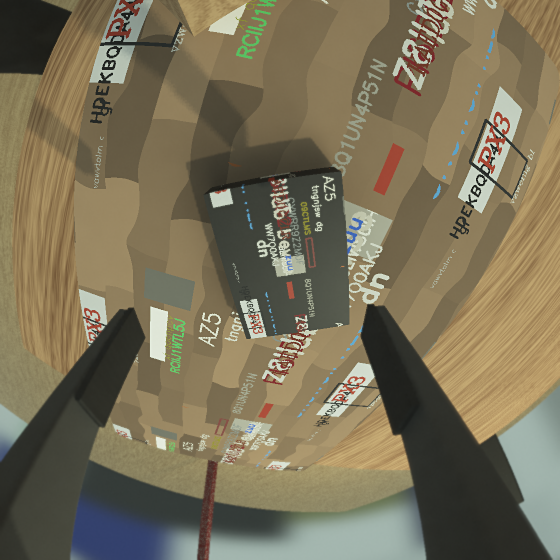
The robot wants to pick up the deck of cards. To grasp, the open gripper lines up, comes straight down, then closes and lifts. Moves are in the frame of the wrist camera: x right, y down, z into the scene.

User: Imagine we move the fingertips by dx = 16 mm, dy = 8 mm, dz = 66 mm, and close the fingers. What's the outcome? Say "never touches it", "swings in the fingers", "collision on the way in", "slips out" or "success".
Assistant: success

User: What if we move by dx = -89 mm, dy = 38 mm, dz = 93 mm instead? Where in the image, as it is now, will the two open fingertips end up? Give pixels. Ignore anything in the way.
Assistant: (106, 346) and (190, 352)

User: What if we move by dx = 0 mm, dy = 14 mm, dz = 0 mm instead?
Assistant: (142, 362) and (360, 362)

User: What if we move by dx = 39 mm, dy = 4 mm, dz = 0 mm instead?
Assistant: (253, 338) and (458, 325)
